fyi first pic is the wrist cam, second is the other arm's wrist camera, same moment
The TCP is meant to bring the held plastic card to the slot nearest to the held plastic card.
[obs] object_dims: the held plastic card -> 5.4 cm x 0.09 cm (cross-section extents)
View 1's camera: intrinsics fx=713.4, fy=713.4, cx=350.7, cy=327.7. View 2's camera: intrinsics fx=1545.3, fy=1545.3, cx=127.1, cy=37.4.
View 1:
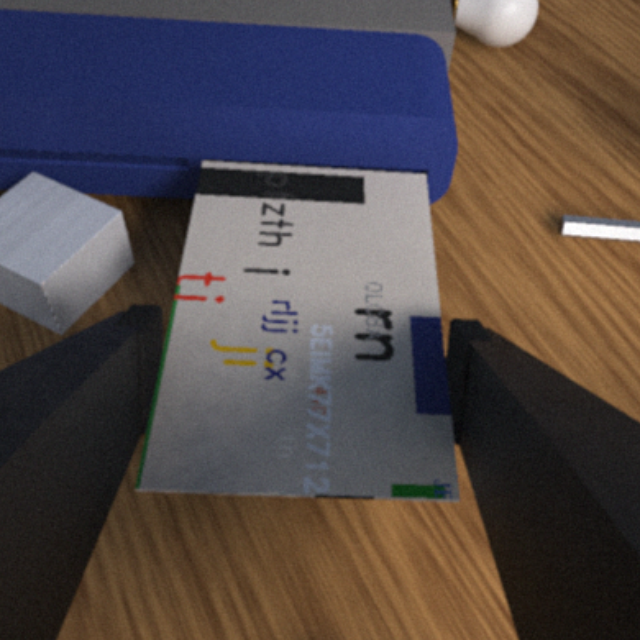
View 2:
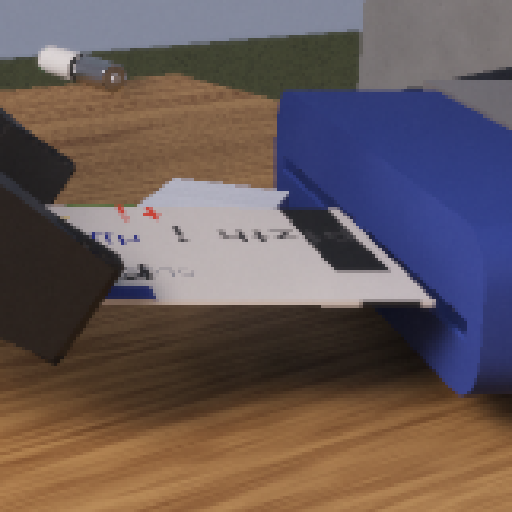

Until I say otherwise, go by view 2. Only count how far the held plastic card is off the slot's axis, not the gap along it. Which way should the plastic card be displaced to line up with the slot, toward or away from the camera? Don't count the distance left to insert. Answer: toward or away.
away
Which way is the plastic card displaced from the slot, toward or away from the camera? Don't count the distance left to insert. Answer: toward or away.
toward
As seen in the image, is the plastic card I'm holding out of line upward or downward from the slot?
upward
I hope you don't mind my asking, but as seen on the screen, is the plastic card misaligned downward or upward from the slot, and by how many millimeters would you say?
Upward, 4.5 mm
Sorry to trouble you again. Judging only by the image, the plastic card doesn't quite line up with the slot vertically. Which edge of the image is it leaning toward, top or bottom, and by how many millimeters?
Top, 4.5 mm
